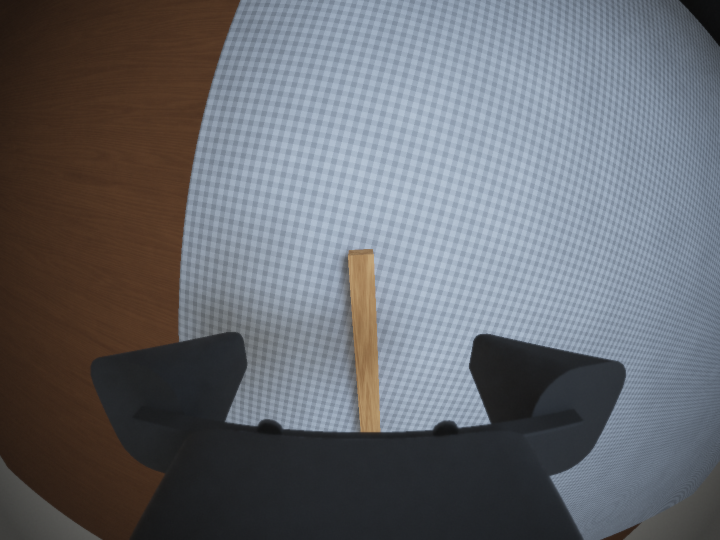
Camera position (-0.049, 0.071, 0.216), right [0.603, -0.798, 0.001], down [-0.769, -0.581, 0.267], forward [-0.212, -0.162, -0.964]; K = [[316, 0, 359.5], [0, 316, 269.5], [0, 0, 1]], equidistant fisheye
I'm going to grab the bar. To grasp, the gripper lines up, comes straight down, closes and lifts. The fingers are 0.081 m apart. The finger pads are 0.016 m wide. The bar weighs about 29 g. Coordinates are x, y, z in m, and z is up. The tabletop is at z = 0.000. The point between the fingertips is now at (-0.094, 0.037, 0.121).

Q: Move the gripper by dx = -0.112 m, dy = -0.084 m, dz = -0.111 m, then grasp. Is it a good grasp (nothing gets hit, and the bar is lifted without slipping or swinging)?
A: Yes.
